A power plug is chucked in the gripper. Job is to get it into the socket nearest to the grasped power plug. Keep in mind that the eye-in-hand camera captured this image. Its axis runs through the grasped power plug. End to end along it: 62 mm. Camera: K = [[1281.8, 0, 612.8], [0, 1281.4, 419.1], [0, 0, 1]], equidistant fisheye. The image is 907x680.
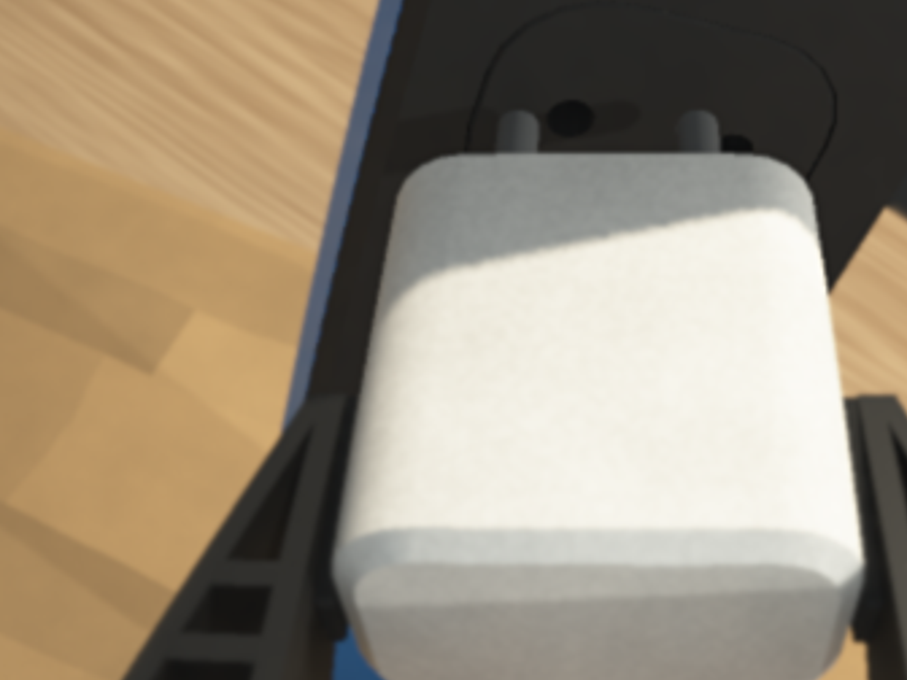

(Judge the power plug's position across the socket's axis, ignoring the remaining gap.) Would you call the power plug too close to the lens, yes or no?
Yes
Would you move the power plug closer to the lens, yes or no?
No
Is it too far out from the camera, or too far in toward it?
Too far in toward the camera, 5 mm.
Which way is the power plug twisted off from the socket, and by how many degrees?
Counterclockwise, 19.0°
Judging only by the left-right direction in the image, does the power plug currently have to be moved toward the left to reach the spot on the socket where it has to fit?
No
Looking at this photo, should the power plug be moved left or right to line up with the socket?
It should be moved right.
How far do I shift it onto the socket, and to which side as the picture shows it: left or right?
5 mm to the right
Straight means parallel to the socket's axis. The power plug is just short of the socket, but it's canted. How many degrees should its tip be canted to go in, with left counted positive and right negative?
+5.4°
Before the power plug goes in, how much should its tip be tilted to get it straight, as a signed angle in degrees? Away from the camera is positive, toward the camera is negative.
-2.4°
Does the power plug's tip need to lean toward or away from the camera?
It needs to lean toward the camera.
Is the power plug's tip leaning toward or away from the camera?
It's leaning away from the camera.
